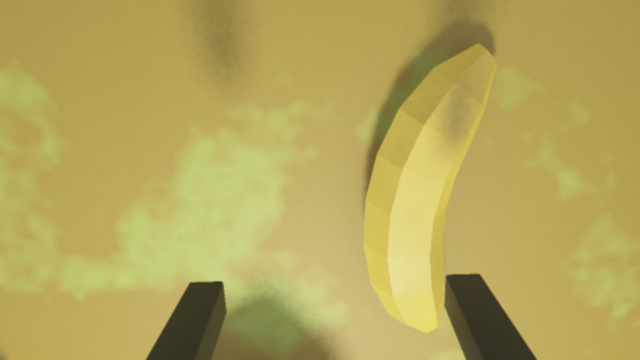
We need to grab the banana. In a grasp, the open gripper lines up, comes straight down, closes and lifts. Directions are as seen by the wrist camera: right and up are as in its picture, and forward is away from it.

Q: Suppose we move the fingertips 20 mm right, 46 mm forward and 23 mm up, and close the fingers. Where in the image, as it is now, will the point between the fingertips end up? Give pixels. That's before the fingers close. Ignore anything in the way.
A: (385, 200)

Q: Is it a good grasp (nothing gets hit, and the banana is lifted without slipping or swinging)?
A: Yes

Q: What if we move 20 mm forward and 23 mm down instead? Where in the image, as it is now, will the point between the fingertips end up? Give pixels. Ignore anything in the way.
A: (332, 354)

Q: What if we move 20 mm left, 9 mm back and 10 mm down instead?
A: (254, 343)
